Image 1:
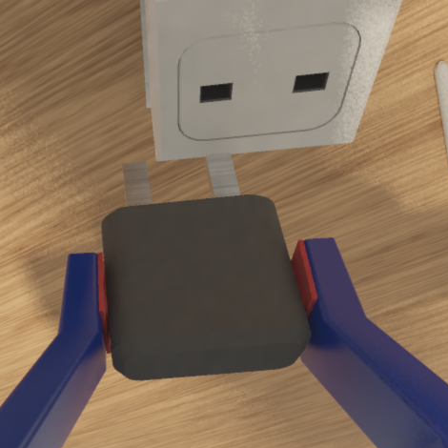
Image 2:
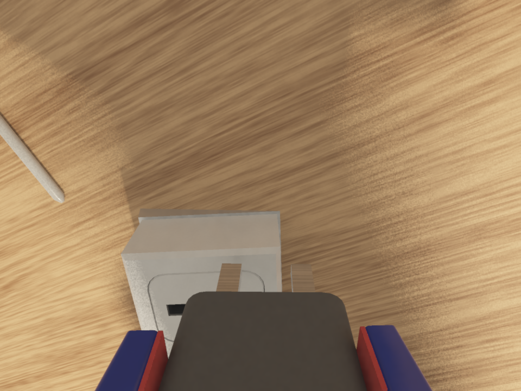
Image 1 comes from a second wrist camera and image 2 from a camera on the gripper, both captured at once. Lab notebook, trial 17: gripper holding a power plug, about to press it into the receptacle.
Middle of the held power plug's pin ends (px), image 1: [175, 161]
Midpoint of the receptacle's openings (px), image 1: [262, 87]
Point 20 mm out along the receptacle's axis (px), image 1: [278, 150]
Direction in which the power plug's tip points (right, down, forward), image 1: [-0.05, -0.83, 0.55]
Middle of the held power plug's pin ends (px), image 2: [266, 267]
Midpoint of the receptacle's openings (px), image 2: [209, 308]
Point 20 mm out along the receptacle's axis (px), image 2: [200, 357]
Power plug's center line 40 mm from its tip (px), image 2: [263, 385]
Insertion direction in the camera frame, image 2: [-0.02, -0.43, 0.90]
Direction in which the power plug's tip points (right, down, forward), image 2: [0.02, -0.44, 0.90]
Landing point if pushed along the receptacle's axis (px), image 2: [266, 261]
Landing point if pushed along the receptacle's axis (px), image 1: [174, 152]
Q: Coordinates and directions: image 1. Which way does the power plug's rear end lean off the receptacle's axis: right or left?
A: Right
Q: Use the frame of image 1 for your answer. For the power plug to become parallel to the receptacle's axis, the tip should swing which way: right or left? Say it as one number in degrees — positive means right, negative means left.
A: 2
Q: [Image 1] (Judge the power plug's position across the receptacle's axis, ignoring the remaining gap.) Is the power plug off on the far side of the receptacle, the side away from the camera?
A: Yes
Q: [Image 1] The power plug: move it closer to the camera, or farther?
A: Closer
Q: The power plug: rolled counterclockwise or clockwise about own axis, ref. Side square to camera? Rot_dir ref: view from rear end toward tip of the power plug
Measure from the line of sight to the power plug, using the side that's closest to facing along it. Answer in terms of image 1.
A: Clockwise
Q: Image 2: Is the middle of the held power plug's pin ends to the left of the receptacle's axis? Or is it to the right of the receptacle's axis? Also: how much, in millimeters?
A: Right, 18 mm
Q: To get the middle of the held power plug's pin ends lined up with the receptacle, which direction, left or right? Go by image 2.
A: Left
